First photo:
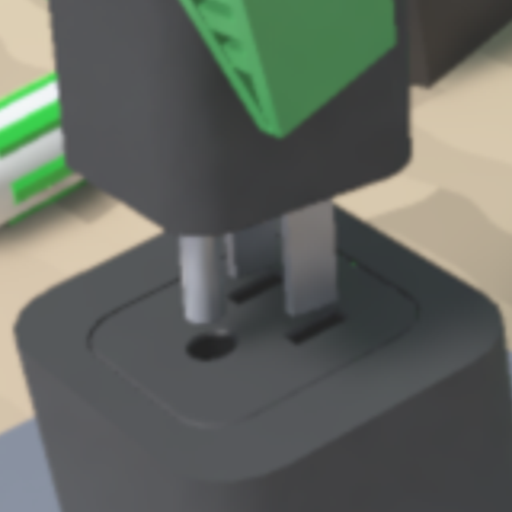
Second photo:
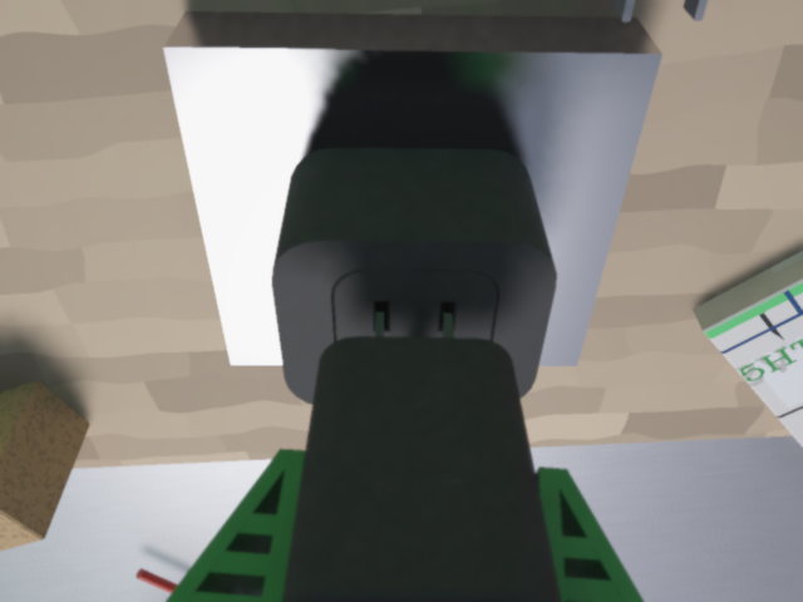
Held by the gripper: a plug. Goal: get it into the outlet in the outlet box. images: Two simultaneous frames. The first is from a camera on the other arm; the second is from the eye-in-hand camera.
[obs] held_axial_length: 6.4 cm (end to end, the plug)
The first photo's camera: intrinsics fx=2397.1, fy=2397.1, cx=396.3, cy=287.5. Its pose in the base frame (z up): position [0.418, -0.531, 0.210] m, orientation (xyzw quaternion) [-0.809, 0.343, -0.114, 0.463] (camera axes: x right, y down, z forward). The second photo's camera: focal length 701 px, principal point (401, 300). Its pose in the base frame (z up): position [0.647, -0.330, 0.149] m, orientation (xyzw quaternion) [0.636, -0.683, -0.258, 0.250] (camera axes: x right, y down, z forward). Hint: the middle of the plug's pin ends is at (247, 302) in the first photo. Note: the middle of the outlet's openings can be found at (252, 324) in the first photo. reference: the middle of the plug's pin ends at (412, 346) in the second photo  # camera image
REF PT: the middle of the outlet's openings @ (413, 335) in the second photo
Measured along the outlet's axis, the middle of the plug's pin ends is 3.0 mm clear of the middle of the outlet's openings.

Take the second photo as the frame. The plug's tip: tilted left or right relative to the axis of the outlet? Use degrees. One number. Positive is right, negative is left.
0
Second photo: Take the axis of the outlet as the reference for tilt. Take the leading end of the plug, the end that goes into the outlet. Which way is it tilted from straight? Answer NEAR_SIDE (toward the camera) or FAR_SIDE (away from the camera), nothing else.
FAR_SIDE
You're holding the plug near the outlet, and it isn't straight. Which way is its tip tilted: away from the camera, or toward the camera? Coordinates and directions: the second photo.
away
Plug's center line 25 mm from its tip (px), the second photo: (414, 439)
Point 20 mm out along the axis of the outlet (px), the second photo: (416, 415)
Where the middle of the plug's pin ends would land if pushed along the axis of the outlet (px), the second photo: (412, 335)
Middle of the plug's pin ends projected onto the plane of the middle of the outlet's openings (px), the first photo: (251, 323)
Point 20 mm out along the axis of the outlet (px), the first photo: (223, 183)
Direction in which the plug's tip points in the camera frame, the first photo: [0.03, 0.88, 0.47]
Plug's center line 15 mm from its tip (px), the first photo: (239, 189)
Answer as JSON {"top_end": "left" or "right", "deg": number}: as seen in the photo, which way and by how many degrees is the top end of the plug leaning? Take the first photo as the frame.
{"top_end": "right", "deg": 7}
